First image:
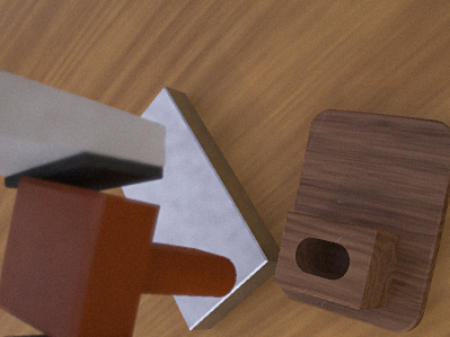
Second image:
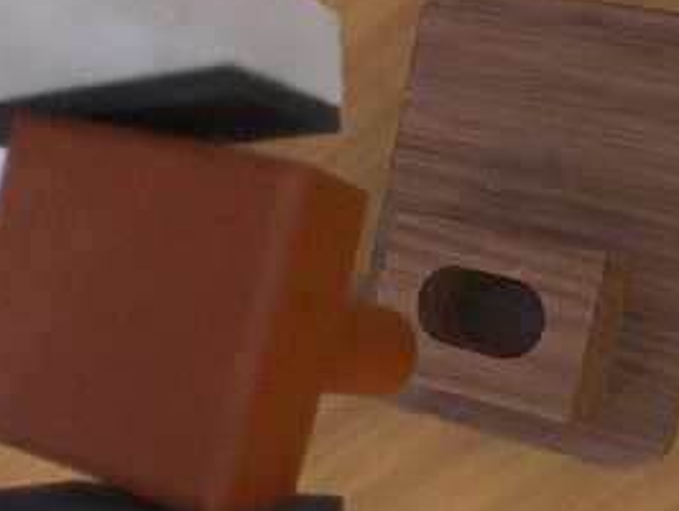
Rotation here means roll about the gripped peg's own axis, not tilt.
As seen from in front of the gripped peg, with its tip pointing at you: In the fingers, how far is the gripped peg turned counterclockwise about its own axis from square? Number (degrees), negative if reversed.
15
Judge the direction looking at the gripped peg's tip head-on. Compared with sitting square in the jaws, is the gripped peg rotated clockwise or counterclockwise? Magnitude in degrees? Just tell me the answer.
15° counterclockwise
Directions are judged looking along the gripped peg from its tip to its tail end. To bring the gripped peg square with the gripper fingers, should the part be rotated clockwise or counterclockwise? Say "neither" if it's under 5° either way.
Clockwise
